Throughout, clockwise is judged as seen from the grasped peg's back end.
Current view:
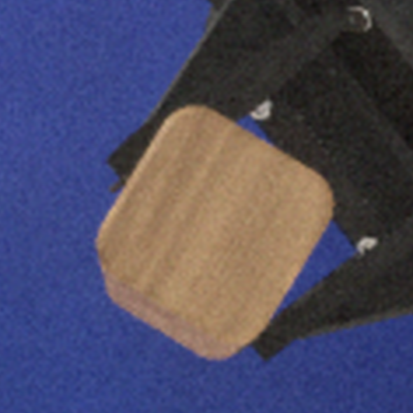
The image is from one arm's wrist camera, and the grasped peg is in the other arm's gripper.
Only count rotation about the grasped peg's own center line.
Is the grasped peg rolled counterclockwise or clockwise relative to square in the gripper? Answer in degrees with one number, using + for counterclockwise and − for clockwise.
-20
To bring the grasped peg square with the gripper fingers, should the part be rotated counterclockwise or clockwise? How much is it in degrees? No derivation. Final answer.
20° counterclockwise
